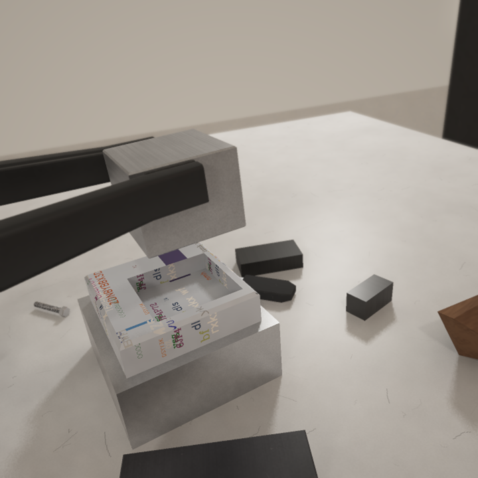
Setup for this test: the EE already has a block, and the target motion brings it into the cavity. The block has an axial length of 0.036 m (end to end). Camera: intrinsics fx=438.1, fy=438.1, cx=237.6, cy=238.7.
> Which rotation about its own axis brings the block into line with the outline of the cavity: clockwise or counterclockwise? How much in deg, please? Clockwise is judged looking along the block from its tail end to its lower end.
counterclockwise, 1°
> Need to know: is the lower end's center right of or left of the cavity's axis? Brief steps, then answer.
Lower end at [180, 224], cavity at [182, 283]
Gap along the axis ≈ 36.0 mm
Pushed straight in, it lands at [191, 290]
Its miss has a component of 7.4 px right
Scale that way ≈ 2.01 px/mm
Offset = 7.4 / 2.01 = 3.7 mm
So: right
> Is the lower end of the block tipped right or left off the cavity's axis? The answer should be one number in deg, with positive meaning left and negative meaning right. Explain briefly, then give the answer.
Lower end at [180, 224]
30 mm back along its center line: [168, 161]
If it were straight, that would be at [170, 161]
The difference has a component of 2.2 px left
At about 2.37 px/mm, that's 2.2 / 2.37 = 0.9 mm
Its tail end leans asin(0.9 / 30) = 2° that way, so its lower end points right
So: -2
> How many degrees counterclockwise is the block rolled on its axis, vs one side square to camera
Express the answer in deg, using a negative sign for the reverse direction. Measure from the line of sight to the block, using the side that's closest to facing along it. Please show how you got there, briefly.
Across its lower end, its midline runs from [135, 239] to [222, 211]
Square to the camera, that would run from [133, 233] to [226, 216]
So it's rolled about 16° counterclockwise
So: +16
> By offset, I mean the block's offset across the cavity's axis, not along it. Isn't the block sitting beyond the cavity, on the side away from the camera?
No
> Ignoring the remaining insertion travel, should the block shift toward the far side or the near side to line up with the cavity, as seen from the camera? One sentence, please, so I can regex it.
It should shift toward the far side.
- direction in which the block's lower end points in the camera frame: [0.11, 0.88, 0.46]
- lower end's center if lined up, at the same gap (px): [171, 219]
